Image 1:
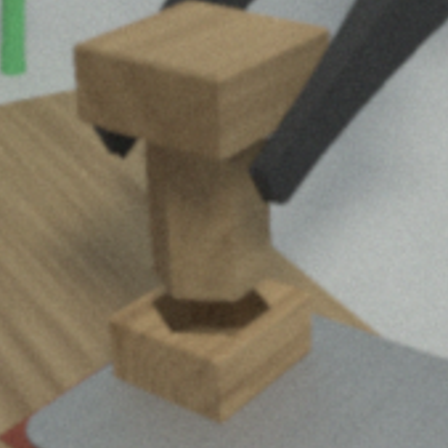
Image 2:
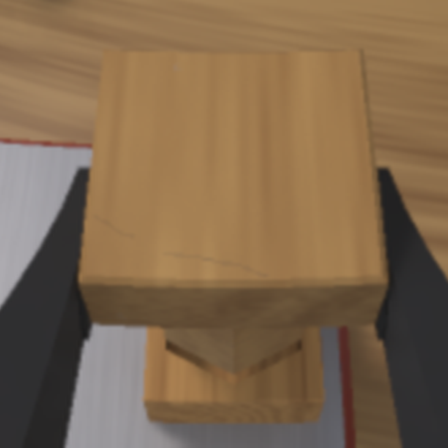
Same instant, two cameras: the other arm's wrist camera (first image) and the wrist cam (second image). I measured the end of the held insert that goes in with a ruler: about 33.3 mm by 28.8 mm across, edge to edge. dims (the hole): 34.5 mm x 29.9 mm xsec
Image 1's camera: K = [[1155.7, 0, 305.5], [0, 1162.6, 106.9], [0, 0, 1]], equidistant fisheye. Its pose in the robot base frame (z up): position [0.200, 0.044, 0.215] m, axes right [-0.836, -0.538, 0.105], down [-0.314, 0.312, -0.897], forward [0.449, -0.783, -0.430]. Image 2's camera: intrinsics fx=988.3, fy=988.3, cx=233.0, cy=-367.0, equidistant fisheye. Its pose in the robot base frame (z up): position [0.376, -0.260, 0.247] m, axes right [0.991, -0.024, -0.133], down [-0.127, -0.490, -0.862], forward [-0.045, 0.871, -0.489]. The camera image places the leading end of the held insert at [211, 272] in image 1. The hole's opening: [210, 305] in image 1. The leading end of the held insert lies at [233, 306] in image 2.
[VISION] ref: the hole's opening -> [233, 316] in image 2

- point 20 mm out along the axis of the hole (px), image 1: [207, 242]
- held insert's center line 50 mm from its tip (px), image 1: [204, 102]
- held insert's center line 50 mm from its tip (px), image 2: [233, 208]
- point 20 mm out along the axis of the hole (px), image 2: [233, 284]
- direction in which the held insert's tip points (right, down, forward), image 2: [0.00, 0.87, 0.49]
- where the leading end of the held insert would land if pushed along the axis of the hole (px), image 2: [233, 321]
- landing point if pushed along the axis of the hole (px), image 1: [213, 303]

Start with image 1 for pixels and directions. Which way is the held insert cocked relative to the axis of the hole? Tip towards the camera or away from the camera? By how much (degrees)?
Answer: 0.0°

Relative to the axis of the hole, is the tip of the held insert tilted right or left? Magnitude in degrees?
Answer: 0.0°

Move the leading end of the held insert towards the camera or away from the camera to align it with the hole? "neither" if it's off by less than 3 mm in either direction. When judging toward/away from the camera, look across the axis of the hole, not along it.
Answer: neither

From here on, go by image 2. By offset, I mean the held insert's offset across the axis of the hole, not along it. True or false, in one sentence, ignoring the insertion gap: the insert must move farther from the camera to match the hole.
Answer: True, it must move farther from the camera.

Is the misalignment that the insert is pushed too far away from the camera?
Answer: No
